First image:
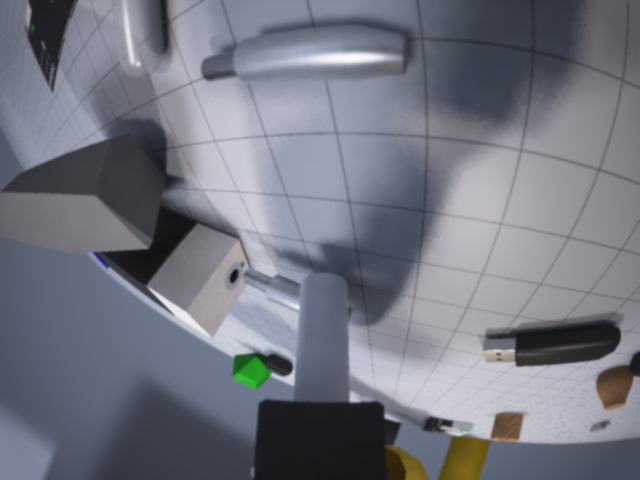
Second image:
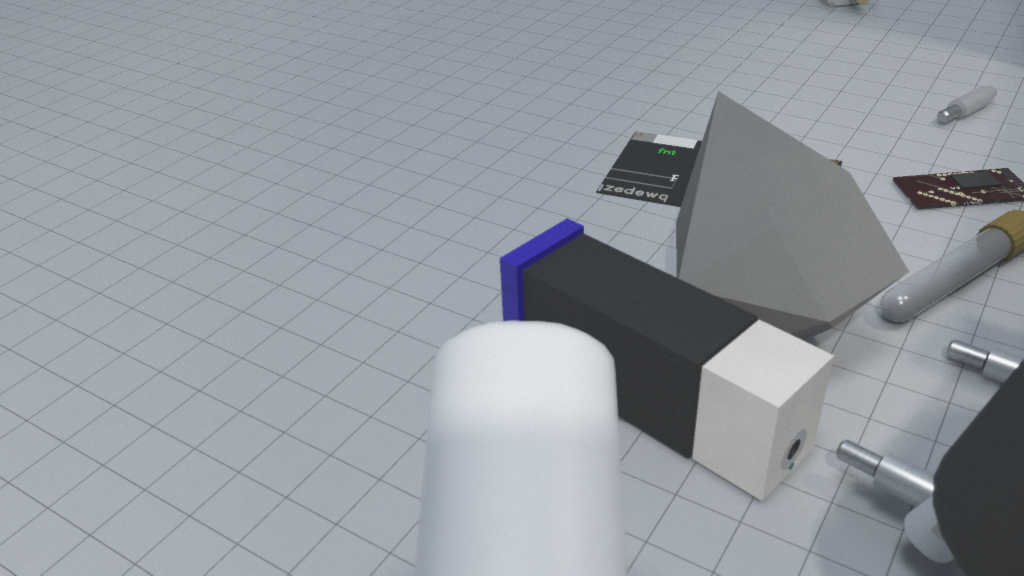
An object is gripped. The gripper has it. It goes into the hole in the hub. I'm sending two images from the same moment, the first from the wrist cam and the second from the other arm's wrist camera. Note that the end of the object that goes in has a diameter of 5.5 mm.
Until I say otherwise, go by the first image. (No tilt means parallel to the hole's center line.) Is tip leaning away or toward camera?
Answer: away
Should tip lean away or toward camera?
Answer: toward
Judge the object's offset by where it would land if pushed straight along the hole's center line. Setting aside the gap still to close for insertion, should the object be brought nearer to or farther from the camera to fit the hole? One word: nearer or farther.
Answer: farther
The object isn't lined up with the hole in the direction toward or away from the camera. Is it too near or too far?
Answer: Too near
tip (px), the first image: (246, 274)
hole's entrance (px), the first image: (234, 276)
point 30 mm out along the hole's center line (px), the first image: (305, 306)
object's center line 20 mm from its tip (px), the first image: (297, 297)
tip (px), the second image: (839, 447)
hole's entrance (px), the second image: (793, 449)
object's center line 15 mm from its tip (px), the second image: (897, 476)
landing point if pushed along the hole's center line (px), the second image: (810, 431)
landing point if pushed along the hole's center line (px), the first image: (227, 266)
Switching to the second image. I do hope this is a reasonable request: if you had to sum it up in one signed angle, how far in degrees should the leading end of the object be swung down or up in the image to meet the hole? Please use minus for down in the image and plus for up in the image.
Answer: +2°
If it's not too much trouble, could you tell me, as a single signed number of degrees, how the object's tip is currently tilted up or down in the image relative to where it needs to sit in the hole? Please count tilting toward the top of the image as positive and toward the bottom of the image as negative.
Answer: -2°
